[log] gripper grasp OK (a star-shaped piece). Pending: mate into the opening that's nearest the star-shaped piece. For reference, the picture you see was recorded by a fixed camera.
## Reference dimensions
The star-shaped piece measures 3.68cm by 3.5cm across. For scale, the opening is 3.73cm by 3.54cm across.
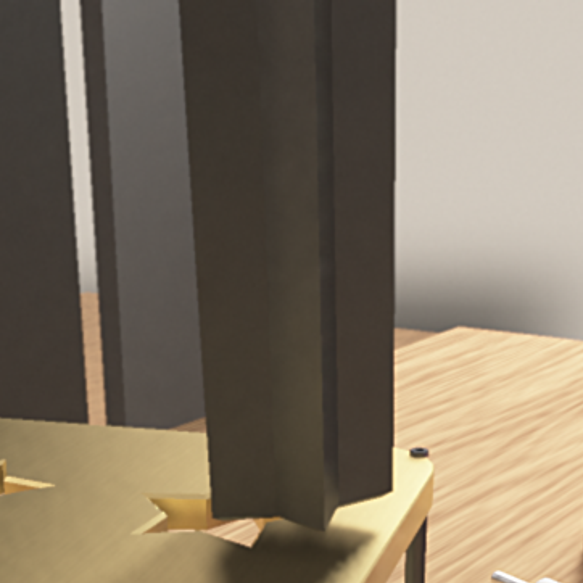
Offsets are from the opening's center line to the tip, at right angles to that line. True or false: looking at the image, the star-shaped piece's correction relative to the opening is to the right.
False
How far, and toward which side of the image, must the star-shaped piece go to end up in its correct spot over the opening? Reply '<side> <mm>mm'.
left 15.2mm
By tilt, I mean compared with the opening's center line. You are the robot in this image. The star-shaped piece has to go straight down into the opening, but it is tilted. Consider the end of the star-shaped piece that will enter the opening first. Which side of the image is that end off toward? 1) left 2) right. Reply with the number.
2
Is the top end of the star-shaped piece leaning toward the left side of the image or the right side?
Left side
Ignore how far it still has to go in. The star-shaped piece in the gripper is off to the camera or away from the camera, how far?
To the camera, 4.6 mm.
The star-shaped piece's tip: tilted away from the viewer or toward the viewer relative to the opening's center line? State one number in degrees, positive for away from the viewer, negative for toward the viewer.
4
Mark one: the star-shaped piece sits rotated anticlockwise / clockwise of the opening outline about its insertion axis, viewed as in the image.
clockwise
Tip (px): (295, 499)
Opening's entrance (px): (219, 511)
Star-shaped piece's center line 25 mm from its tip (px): (291, 377)
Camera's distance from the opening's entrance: 25.5 cm
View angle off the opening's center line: 71°
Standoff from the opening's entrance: 3.9 mm
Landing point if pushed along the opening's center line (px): (295, 517)
